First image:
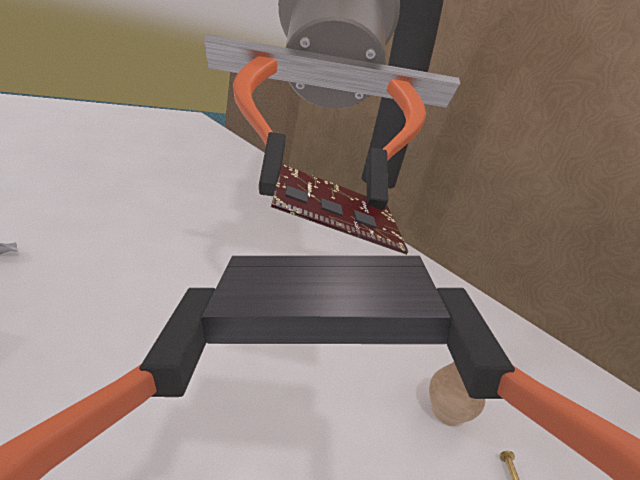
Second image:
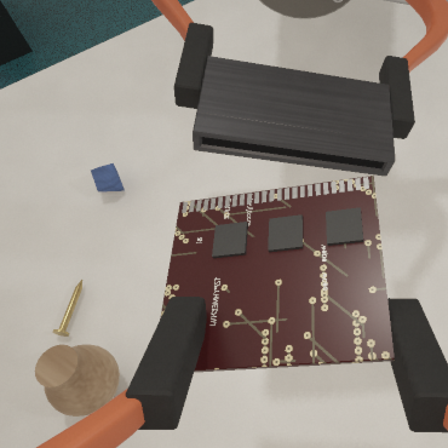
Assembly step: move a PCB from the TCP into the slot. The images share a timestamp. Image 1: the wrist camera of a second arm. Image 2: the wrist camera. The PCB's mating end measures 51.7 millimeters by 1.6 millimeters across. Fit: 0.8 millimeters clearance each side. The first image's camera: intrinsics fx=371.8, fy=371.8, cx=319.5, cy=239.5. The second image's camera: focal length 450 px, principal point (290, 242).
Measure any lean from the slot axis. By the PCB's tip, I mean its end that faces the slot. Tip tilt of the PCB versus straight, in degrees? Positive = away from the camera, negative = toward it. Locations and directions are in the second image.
+2.6°
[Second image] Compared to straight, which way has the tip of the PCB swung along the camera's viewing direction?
Away from the camera
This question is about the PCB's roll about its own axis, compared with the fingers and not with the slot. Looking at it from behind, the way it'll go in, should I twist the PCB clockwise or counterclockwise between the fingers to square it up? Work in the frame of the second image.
clockwise
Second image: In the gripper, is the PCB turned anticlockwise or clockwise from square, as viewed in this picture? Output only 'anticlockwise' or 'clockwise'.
anticlockwise
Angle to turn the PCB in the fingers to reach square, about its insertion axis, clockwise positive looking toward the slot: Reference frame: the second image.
+12.8°
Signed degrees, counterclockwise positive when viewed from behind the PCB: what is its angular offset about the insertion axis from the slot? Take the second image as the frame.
+22.0
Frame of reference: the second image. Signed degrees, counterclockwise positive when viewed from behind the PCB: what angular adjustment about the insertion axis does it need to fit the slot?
-22.0
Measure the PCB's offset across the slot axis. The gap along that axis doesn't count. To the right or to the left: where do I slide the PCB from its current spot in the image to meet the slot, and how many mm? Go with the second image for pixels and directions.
To the right, 5 mm
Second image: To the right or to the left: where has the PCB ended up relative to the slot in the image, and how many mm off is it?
To the left, 5 mm
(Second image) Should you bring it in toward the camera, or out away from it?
Out away from it
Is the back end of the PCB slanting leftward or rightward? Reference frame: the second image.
It slants rightward.
